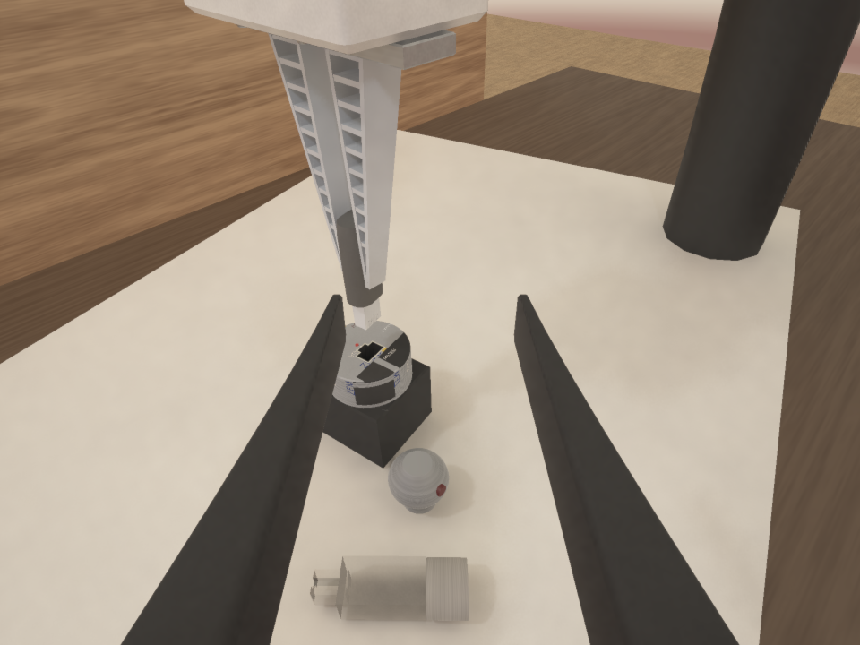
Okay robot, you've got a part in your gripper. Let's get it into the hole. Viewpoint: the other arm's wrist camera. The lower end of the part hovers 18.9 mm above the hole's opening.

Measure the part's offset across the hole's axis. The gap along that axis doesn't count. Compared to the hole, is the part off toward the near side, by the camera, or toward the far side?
Toward the far side, 1 mm.

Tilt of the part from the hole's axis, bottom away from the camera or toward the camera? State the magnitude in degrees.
0 degrees

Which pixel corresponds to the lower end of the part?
(368, 321)

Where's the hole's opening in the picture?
(370, 351)

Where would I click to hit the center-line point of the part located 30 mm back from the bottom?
(361, 269)

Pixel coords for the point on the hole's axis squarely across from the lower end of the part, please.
(366, 322)

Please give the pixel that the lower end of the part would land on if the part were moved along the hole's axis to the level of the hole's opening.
(372, 349)
